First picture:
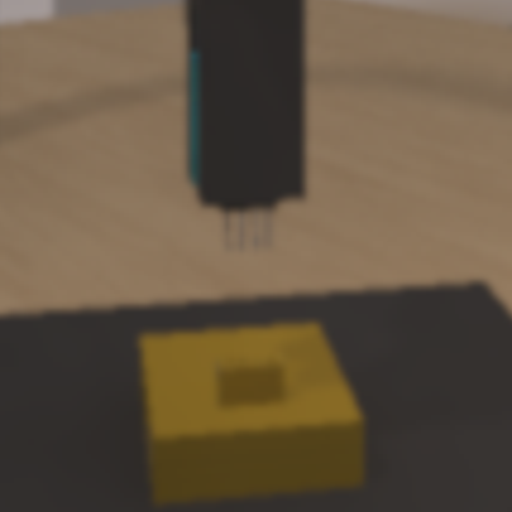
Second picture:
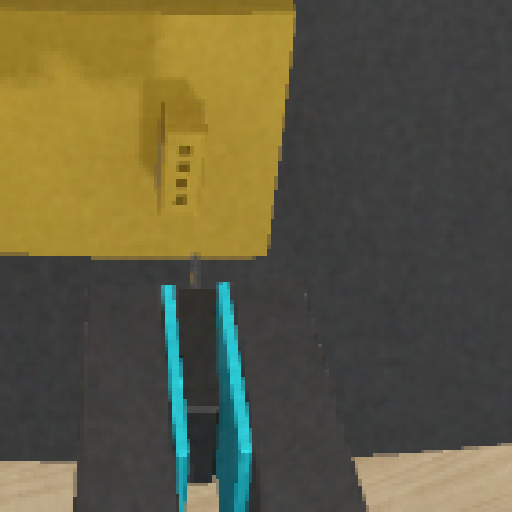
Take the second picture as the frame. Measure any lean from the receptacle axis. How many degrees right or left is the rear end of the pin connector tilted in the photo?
2° left.
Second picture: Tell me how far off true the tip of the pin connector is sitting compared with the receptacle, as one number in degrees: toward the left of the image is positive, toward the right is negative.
-2°
